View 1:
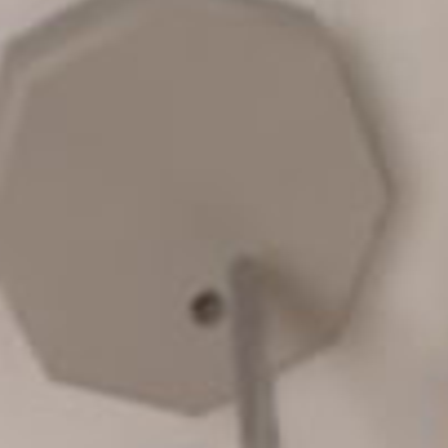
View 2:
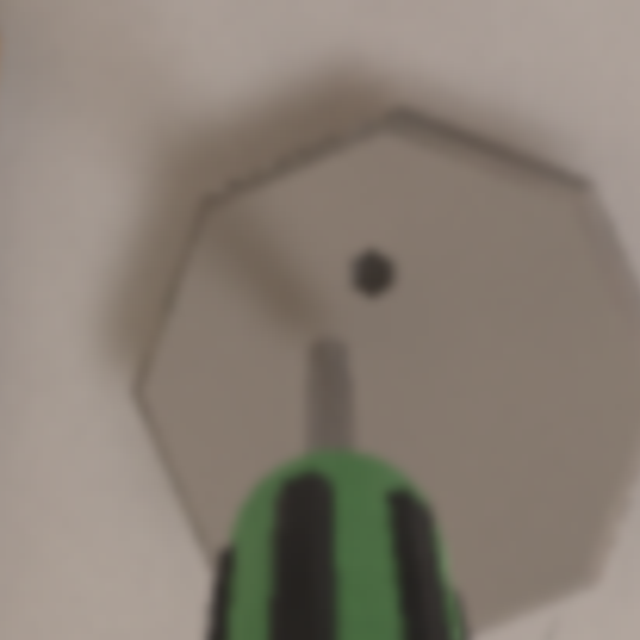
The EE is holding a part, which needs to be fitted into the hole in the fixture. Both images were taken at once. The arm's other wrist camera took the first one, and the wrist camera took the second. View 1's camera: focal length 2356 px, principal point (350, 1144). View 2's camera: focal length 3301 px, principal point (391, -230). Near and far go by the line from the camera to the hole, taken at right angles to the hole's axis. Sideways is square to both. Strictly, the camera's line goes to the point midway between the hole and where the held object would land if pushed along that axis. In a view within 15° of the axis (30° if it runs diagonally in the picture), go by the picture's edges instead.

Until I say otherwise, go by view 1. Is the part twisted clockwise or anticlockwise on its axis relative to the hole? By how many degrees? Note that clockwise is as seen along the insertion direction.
Unclear from this view: somewhere between 5° clockwise and 27° anticlockwise. A closer look or another angle would help.
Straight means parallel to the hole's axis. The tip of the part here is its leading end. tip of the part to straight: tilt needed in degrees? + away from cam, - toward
-5°
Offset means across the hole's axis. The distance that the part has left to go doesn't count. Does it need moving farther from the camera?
Yes.
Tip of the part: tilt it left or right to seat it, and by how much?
Left by 10°
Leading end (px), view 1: (244, 270)
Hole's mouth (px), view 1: (208, 308)
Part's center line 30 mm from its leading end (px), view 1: (259, 429)
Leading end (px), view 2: (328, 357)
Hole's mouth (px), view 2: (371, 273)
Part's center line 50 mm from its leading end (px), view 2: (334, 519)
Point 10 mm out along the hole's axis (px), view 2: (346, 296)
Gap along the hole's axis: 4 mm
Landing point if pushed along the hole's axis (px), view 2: (340, 346)
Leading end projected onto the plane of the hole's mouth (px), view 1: (232, 250)
